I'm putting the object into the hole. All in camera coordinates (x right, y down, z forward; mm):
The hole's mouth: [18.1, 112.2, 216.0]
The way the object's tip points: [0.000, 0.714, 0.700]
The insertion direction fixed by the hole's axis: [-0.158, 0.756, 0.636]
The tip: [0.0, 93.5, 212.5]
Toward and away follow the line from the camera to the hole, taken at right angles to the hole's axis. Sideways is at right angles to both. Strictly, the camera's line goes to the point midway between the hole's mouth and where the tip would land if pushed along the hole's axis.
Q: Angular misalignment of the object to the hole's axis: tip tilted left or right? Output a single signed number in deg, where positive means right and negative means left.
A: +6.5
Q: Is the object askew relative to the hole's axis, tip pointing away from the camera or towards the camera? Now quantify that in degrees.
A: 7.7 degrees away
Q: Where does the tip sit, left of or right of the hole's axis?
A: left
